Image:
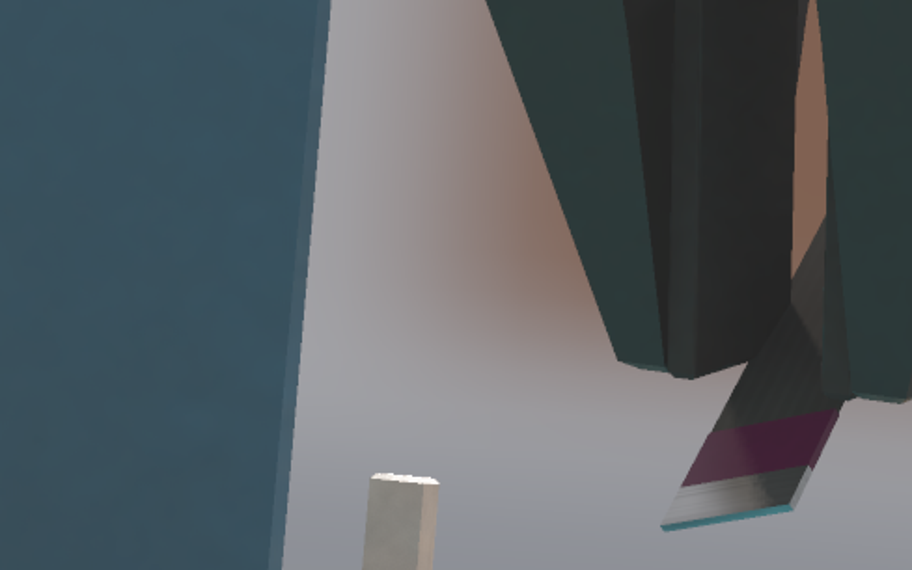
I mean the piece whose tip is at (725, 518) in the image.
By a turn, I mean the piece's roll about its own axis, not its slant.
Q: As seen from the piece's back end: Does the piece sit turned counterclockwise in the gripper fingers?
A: No
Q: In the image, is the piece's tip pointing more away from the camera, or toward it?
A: Toward
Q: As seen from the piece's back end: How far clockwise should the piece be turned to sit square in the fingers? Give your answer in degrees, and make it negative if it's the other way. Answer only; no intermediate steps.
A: -18.2
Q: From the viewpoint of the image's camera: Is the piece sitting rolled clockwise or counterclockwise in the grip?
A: Counterclockwise
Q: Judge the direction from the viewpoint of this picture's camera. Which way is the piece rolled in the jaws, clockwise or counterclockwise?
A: Counterclockwise
